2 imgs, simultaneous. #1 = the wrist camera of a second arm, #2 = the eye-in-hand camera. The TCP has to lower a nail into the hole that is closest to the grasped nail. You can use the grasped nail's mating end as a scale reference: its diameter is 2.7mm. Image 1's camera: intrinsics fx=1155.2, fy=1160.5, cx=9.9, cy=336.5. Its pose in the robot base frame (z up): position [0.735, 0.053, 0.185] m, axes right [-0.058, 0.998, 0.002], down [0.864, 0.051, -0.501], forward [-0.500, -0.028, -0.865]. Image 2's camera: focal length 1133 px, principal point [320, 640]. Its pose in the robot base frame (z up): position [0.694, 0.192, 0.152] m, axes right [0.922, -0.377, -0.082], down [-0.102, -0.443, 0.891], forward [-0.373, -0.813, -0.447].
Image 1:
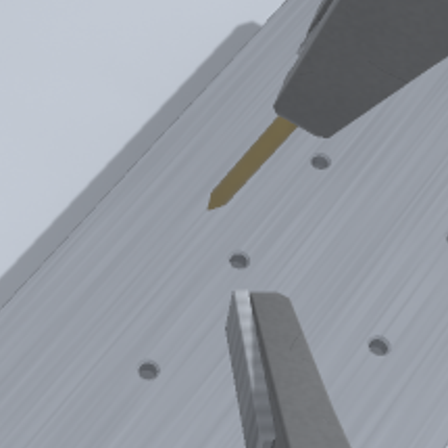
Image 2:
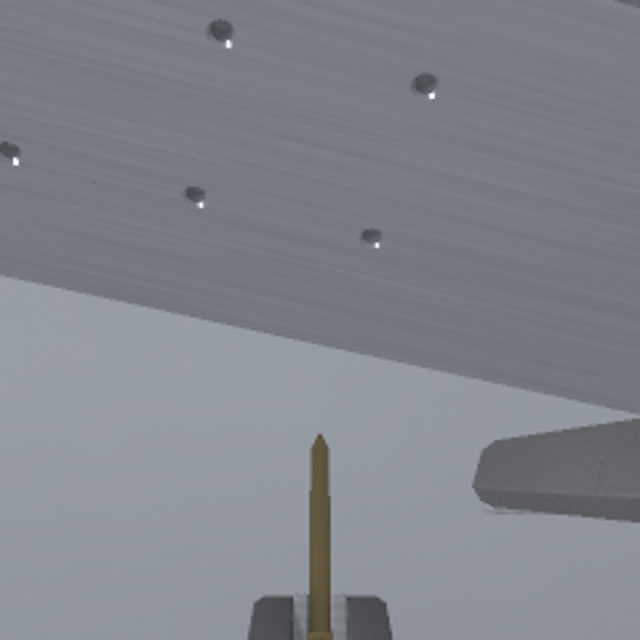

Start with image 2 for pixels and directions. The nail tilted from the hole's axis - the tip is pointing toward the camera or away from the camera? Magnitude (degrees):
away, 16°
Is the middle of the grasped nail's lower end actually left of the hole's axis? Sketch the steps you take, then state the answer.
Tip at [319, 434], hole at [372, 238]
Gap along the axis ≈ 40.5 mm
Pushed straight in, it lands at [341, 224]
Its miss has a component of 32.0 px left
Scale that way ≈ 6.36 px/mm
Offset = 32.0 / 6.36 = 5.0 mm
Final answer: yes
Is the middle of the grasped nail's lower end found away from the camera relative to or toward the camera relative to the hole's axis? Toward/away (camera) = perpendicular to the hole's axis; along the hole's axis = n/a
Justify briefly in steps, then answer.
Image 2: tip at [319, 434], hole at [372, 238]
Image 1: tip at [208, 209], hole at [147, 369]
Let g be the gap along the axis, d the offset away from image 2's camera, and s the offset to the right in image 2
s ≈ -5.0 mm
In image 2 it looks 26.3 mm out along the axis: 0.69 g + 0.72 d + 0.01 s = 26.3
In image 1 it looks 3.5 mm across the axis (right is positive): -0.97 d - 0.24 s = 3.5
Solving: g = 40.7 mm, d = -2.4 mm
Final answer: toward
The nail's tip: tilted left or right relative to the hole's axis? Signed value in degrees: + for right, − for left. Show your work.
Tip at [319, 434]
30 mm back along its center line: [319, 583]
If it were straight, that would be at [300, 623]
The difference has a component of 16.1 px right
At about 7.97 px/mm, that's 16.1 / 7.97 = 2.0 mm
Its tail end leans asin(2.0 / 30) = 4° that way, so its tip points left
Final answer: -4
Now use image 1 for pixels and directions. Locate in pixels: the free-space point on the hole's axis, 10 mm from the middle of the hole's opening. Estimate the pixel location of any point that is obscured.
[154, 339]
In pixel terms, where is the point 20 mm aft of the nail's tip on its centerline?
[269, 141]
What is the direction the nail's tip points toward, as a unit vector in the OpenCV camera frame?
[-0.22, 0.31, 0.92]
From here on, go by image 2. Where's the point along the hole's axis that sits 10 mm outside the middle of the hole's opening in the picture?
[368, 286]
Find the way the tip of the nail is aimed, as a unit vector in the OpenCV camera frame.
[0.00, -0.73, 0.68]
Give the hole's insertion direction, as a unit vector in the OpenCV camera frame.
[0.08, -0.89, 0.45]
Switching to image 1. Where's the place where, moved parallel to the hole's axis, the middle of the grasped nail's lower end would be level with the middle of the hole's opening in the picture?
[172, 352]
